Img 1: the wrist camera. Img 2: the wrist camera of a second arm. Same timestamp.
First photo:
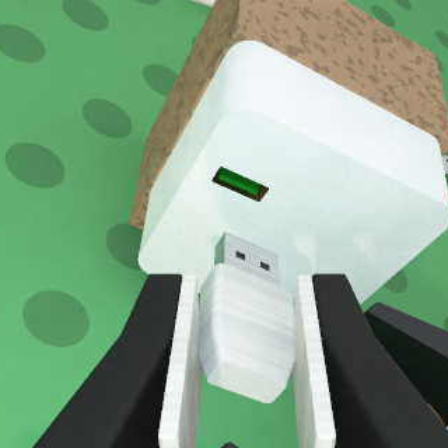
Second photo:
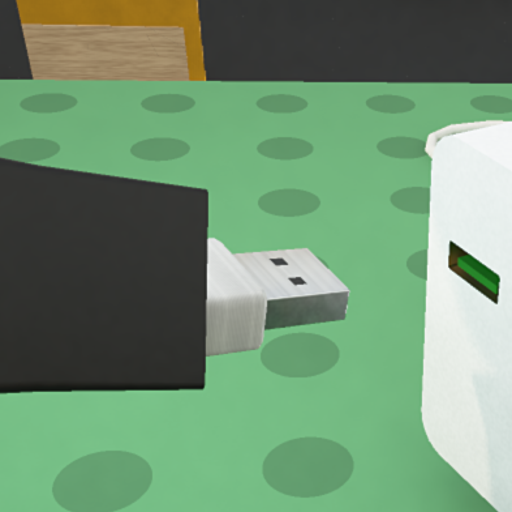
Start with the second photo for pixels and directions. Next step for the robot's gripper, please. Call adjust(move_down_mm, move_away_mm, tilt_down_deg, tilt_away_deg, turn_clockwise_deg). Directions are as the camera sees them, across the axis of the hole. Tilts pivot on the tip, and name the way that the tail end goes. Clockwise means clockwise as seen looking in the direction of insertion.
adjust(4.5, 3.1, 9, 4, 0)
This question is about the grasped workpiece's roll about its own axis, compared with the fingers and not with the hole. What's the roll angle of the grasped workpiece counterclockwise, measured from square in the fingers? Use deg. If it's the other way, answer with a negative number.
-29
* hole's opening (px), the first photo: (240, 184)
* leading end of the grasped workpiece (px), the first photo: (247, 250)
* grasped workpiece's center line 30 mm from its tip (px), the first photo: (247, 362)
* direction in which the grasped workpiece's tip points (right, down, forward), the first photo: [0.00, -0.72, 0.69]
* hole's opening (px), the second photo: (473, 271)
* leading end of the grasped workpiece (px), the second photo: (326, 283)
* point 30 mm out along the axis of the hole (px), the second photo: (289, 330)
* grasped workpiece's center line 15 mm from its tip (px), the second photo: (215, 294)
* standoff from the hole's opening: 24 mm
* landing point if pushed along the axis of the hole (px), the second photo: (475, 238)
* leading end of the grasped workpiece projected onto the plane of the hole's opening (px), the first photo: (251, 168)
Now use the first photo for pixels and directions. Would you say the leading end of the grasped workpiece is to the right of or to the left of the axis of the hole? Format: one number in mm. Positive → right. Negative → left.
2
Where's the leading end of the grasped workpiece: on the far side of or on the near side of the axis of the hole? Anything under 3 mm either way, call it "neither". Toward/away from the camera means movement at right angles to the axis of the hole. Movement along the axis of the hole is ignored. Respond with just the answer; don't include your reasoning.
near side
